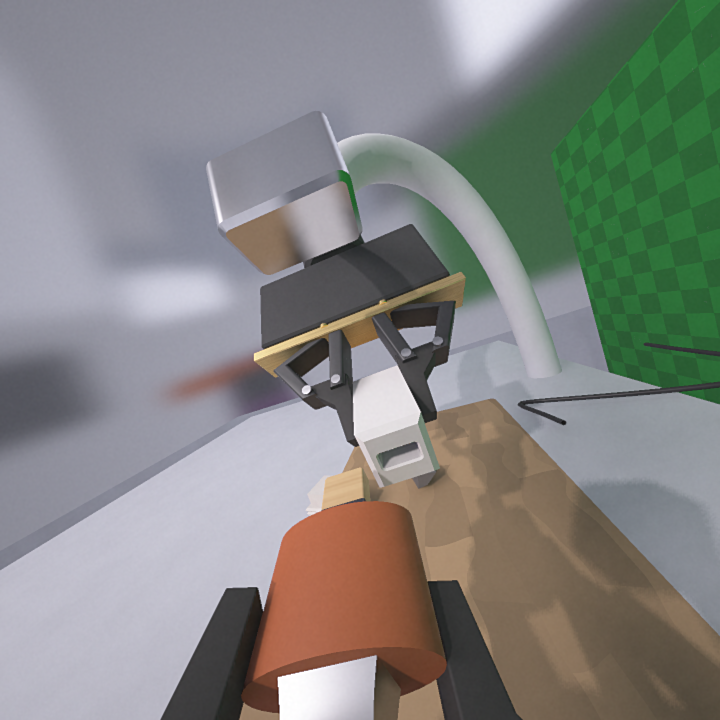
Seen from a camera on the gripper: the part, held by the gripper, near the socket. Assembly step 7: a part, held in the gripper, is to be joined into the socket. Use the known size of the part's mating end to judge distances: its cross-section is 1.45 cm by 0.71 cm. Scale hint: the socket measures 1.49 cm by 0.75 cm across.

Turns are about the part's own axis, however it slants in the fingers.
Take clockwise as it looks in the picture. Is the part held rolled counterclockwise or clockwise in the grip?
Counterclockwise
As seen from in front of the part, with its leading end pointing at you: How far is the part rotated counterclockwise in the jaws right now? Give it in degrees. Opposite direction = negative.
-20
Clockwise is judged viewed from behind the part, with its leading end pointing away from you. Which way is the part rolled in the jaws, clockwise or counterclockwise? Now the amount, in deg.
Counterclockwise, 20 deg
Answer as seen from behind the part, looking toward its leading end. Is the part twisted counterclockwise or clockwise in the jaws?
Counterclockwise
